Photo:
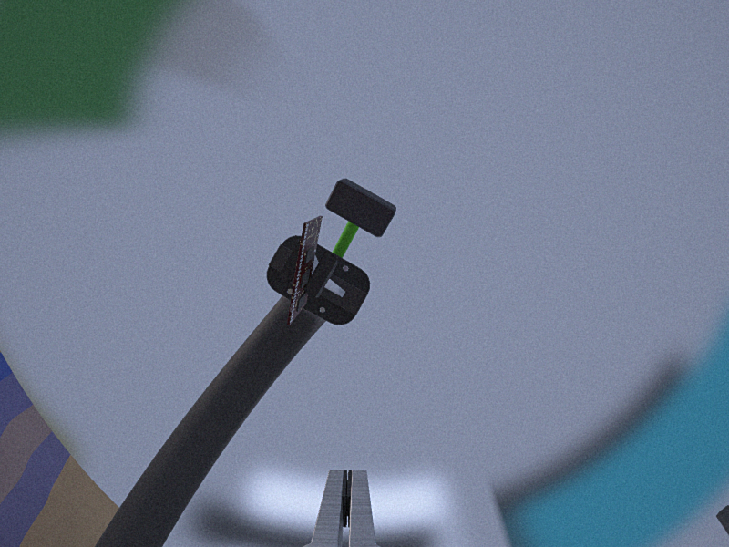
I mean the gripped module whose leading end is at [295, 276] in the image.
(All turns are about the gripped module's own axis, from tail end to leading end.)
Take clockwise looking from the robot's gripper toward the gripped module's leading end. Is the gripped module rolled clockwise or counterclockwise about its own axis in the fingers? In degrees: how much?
clockwise, 16.8°
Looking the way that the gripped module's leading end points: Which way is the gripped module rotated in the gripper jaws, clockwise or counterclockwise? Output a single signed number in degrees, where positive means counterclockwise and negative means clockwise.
-16.8
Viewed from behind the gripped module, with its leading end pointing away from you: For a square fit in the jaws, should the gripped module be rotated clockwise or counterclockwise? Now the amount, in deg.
counterclockwise, 16.8°
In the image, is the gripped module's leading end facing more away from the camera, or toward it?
toward
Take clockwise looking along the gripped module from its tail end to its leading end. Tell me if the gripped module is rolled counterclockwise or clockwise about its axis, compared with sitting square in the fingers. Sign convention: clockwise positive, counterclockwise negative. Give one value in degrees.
16.8
